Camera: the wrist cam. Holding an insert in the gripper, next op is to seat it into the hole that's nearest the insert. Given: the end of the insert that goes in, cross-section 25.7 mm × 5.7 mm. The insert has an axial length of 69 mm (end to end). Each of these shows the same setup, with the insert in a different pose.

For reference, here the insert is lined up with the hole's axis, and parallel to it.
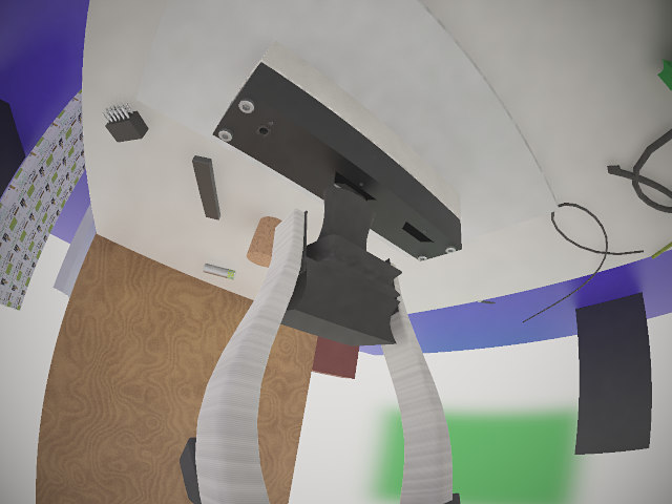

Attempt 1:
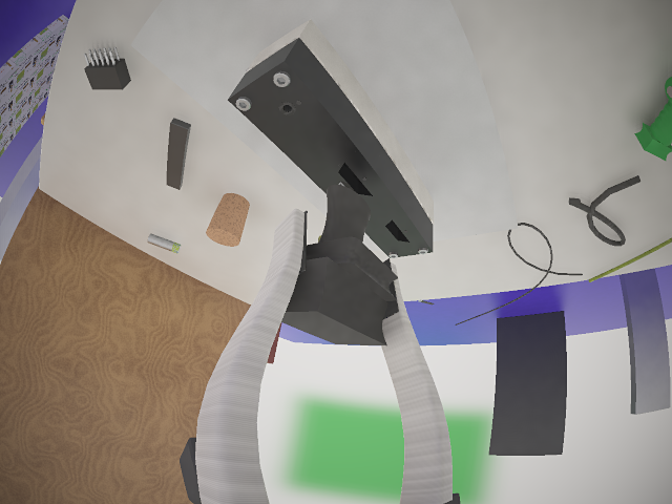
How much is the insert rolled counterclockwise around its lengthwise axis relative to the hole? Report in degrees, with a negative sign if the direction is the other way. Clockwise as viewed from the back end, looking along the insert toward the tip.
0
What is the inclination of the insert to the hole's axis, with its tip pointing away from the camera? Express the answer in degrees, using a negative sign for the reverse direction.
0
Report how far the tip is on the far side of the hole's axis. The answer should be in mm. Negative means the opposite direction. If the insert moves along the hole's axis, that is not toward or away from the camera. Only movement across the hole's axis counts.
-0.3
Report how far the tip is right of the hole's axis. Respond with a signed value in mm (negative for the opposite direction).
-0.4
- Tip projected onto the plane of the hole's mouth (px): (353, 181)

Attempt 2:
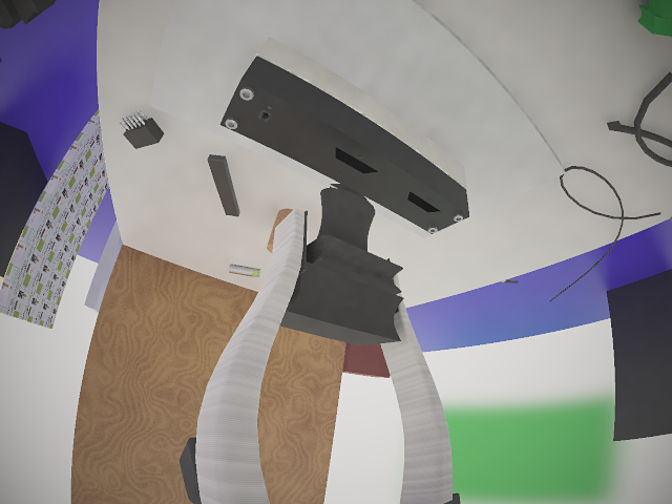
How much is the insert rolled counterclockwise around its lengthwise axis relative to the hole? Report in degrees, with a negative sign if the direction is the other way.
0
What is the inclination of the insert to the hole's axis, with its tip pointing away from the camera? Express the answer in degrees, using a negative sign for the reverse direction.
0
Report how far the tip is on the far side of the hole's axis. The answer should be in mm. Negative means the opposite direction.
0.1
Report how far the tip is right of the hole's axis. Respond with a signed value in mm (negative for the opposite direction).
0.2
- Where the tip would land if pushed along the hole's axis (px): (354, 162)

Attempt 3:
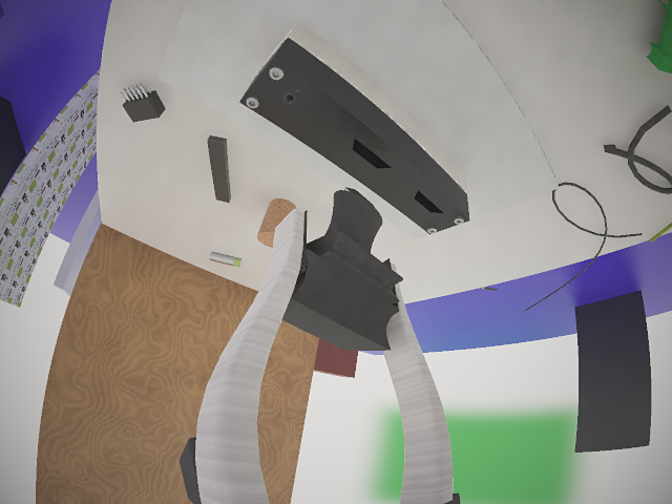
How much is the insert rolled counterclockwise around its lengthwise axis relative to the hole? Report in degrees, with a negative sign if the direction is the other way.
0
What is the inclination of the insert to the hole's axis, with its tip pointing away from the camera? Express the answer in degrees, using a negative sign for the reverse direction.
4
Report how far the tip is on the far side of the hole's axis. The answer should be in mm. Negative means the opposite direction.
6.2
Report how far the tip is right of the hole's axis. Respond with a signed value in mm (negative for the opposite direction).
-0.9
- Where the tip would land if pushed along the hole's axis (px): (366, 164)

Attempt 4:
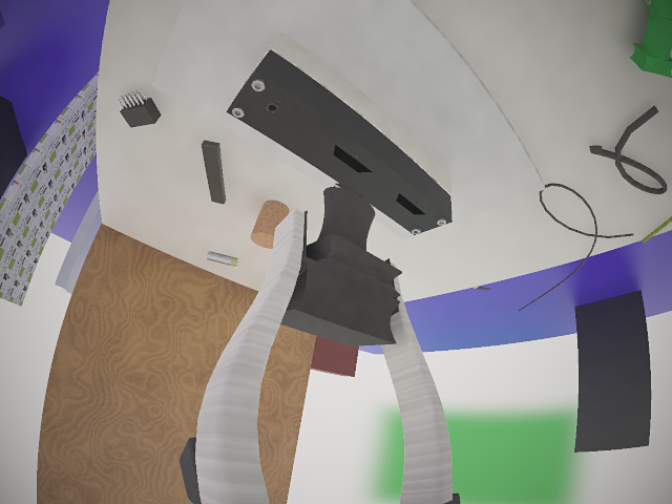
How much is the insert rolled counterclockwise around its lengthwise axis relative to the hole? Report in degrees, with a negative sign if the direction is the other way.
0
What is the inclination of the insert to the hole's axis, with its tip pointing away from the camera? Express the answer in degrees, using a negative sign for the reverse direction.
0
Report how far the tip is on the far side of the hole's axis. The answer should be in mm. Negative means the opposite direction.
-5.6
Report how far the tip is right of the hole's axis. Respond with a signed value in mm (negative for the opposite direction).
3.7
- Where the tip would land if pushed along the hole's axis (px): (358, 155)

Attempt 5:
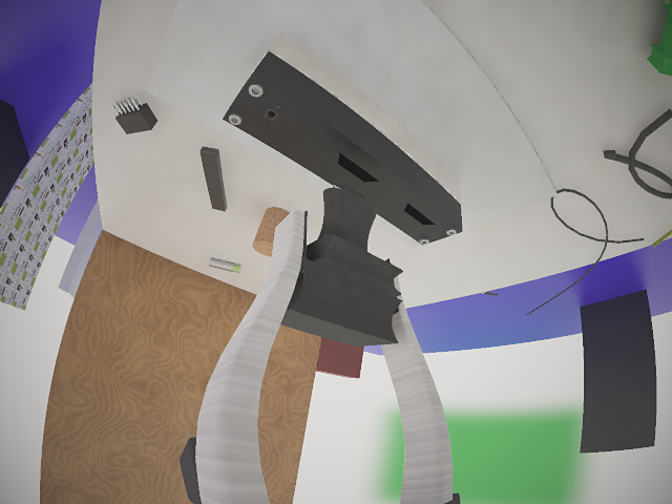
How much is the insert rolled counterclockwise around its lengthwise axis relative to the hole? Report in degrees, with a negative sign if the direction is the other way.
3
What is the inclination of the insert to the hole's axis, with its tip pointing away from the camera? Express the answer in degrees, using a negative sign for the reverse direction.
0
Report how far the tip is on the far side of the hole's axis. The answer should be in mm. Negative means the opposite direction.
0.0
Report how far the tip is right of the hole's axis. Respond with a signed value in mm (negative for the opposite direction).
0.1
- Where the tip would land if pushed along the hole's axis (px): (356, 170)

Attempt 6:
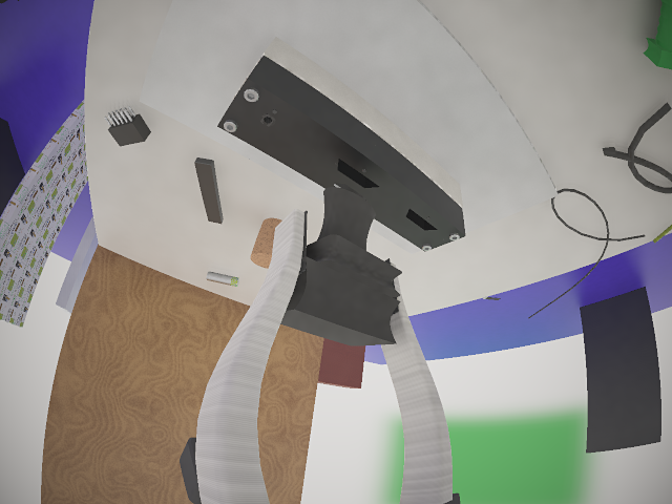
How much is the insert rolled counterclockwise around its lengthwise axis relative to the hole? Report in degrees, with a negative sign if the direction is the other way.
-1
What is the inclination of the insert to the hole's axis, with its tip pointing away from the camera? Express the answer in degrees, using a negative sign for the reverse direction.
-2
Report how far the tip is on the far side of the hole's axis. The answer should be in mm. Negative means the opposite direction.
1.8
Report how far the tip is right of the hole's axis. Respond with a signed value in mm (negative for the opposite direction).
-0.9
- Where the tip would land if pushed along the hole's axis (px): (353, 178)
